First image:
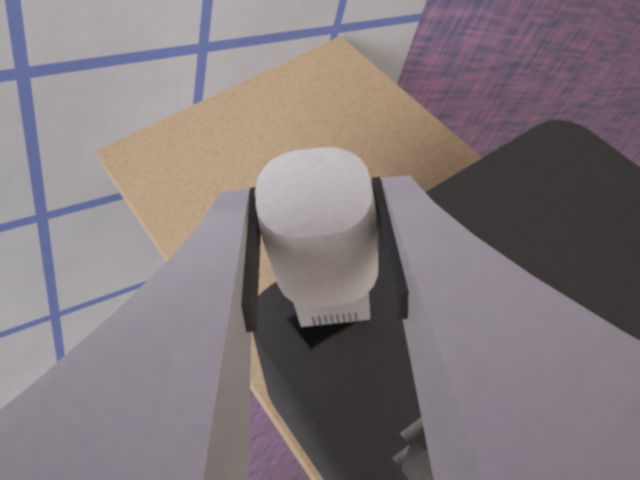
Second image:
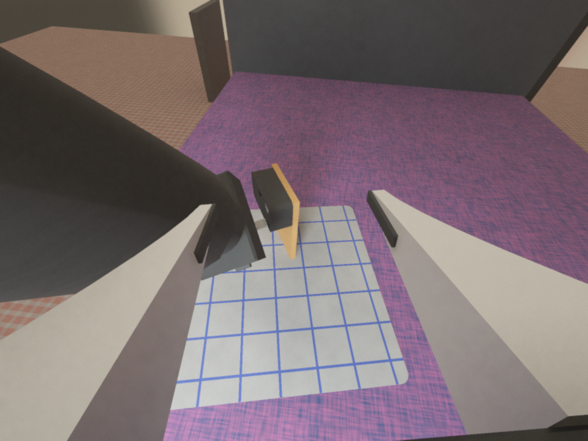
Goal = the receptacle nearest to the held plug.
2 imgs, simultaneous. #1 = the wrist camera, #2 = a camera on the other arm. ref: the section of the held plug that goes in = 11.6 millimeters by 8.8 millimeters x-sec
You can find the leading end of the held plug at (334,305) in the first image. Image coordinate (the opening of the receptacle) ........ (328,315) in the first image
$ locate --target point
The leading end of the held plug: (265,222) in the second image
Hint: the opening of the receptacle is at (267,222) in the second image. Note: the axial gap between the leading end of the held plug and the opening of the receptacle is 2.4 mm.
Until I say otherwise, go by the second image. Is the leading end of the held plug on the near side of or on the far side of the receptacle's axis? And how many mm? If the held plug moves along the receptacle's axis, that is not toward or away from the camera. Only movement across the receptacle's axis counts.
Far side, 0.8 mm

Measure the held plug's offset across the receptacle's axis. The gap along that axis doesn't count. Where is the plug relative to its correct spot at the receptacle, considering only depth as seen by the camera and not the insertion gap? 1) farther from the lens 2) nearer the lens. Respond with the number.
1

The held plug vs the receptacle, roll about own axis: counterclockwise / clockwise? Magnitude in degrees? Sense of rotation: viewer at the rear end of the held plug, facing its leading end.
Clockwise, 31°

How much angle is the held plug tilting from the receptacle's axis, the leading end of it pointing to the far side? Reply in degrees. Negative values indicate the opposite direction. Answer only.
+5

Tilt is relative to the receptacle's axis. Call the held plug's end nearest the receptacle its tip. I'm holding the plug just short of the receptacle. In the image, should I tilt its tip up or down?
Down

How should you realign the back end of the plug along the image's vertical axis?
Tilt it up

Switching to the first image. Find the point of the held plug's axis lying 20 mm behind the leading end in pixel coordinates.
(323,249)

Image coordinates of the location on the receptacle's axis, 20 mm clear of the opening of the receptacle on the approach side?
(326,252)

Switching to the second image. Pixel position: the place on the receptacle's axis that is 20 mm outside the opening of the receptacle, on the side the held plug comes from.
(253,226)

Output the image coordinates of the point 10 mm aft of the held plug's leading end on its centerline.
(259,224)

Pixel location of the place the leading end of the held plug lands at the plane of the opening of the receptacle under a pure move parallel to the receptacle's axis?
(267,222)

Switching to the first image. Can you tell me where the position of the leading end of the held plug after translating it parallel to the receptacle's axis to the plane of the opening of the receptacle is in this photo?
(334,311)

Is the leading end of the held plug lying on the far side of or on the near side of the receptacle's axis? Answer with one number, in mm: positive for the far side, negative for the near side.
+0.8

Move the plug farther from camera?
No

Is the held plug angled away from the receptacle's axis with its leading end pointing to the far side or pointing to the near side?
Far side

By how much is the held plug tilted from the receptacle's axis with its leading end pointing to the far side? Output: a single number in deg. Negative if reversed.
+5
